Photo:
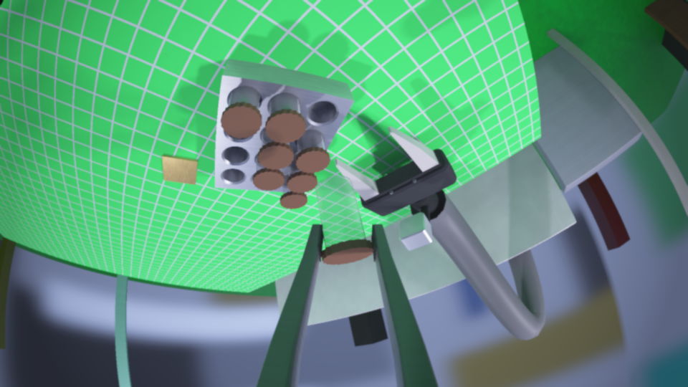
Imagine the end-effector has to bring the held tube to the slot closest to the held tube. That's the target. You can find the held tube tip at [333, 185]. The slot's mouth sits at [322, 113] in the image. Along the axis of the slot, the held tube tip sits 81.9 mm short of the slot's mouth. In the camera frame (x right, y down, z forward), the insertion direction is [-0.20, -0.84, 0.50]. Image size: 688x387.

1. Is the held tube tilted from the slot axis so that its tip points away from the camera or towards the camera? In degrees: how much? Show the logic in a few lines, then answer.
If it were straight, the held tube would be seen about 57° from end-on
It's seen about 58° from end-on
Its tail end leans 58 - 57 = 1° away from the camera, so its tip points towards the camera
Answer: Towards, 1°
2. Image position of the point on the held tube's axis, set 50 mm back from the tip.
[347, 252]
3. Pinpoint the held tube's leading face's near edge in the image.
[331, 176]
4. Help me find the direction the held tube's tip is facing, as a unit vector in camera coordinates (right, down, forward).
[-0.20, -0.86, 0.48]
